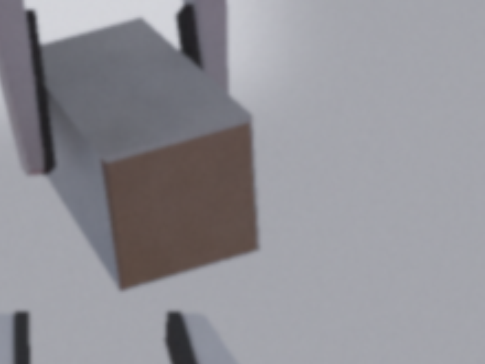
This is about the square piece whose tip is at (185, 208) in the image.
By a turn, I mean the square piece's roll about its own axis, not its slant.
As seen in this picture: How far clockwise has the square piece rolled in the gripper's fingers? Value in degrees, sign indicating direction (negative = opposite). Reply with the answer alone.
-12.8
